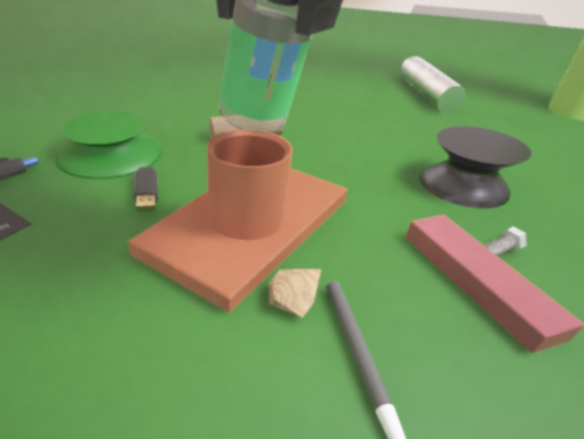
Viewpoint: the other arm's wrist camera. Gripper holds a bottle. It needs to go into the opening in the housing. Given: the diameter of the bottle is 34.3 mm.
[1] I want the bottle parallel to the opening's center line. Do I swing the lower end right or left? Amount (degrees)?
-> 9.3° right
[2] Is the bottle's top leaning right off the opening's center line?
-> Yes
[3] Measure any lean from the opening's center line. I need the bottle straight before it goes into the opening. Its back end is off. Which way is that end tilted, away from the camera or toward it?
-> Toward the camera.
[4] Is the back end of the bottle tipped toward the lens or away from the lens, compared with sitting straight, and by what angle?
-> Toward the lens, 7.4°
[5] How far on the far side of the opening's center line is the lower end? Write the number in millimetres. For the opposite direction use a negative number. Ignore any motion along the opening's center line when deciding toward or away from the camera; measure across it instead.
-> 0.0
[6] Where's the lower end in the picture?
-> [251, 115]
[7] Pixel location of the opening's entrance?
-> [249, 147]
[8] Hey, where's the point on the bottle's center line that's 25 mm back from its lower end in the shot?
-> [263, 65]
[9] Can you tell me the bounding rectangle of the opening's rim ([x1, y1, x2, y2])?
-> [213, 131, 285, 164]
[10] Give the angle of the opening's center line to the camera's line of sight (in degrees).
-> 64.7
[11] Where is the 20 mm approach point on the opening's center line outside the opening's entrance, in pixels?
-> [251, 108]
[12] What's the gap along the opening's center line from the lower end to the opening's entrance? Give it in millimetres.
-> 16.5 mm
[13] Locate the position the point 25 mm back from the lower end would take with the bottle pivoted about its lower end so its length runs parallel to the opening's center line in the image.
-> [254, 61]
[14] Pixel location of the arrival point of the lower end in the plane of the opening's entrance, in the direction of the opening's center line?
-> [249, 147]
